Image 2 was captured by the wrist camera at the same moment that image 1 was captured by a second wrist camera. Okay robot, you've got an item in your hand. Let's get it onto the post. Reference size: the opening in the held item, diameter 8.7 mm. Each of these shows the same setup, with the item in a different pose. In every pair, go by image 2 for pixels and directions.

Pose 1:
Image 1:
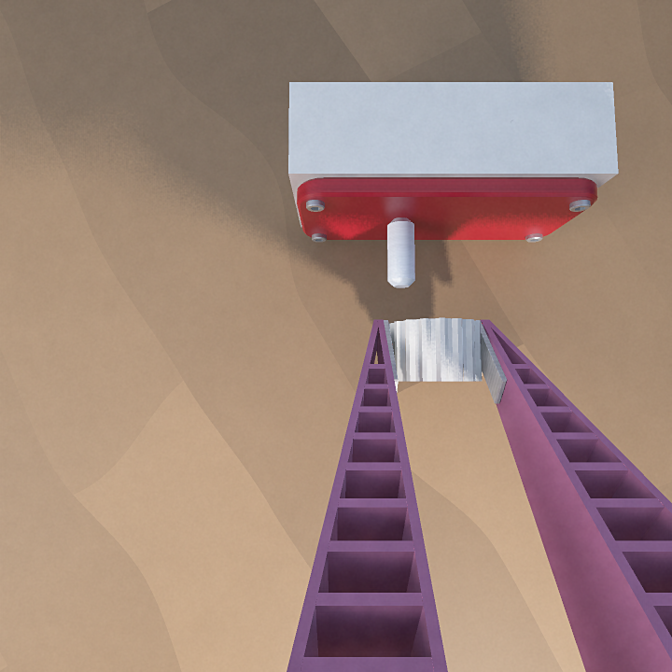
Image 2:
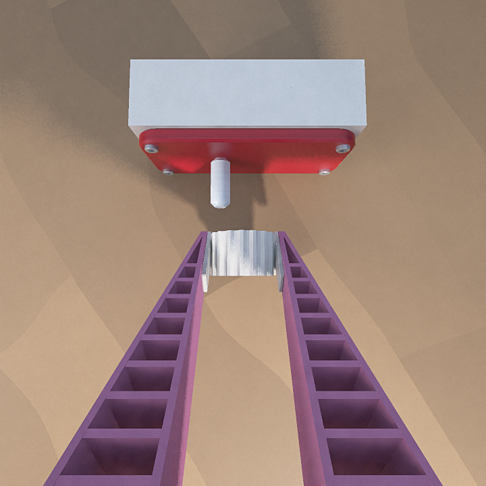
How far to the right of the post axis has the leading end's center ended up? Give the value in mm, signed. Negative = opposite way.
9.8
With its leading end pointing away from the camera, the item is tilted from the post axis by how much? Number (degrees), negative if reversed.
0

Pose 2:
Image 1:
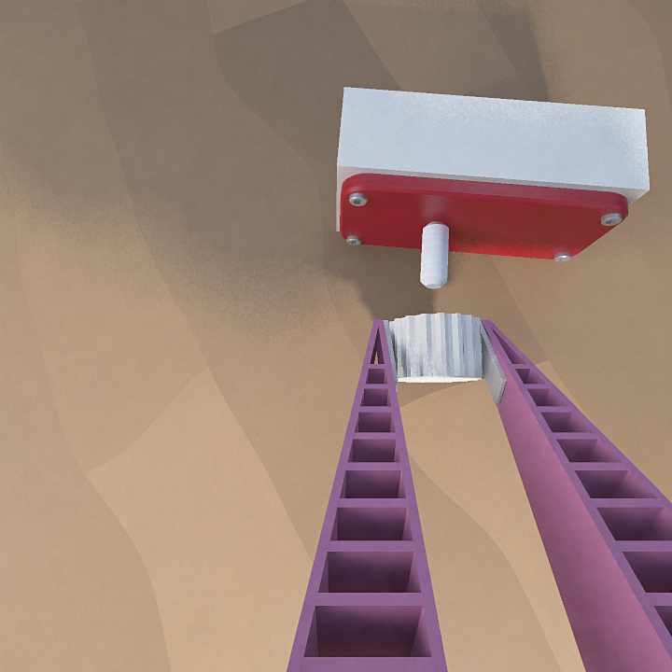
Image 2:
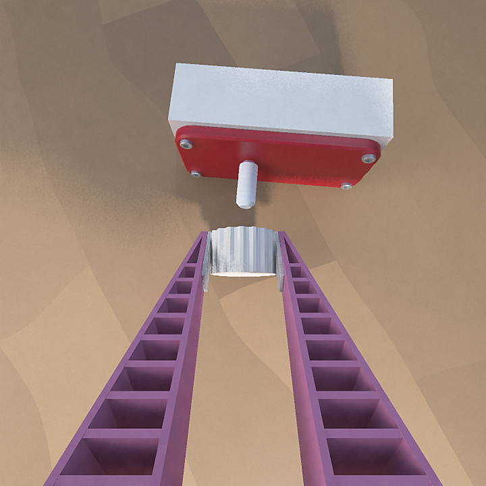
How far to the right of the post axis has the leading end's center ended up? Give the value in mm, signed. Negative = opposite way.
0.1
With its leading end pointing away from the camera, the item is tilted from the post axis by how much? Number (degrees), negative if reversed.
-2

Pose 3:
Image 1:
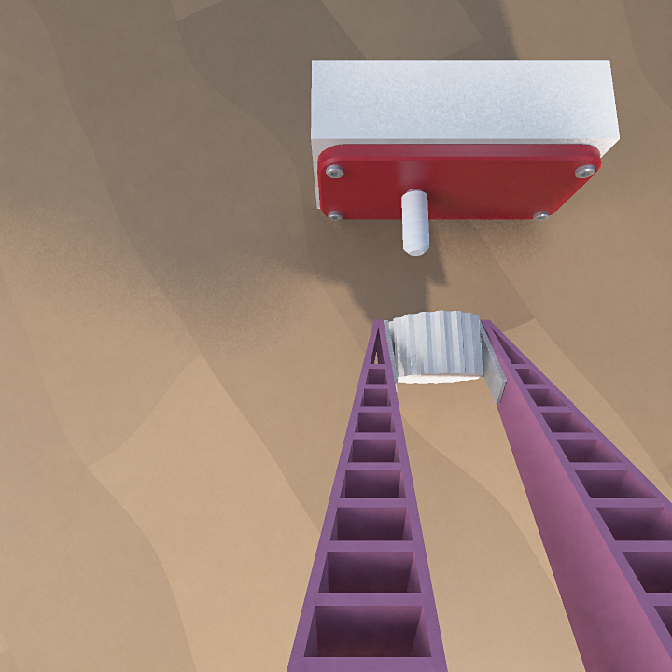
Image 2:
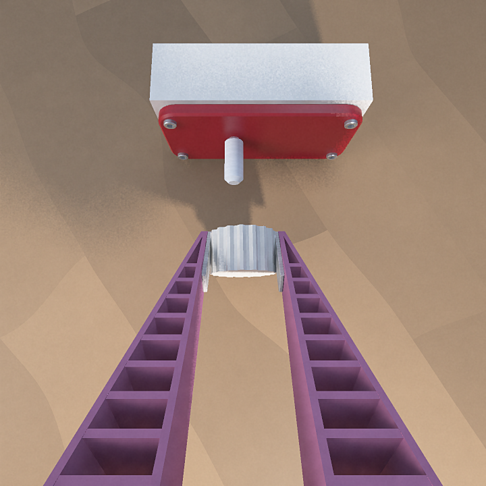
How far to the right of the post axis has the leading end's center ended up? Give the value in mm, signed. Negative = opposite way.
4.0
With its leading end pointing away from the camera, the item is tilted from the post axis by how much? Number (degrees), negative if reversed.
1
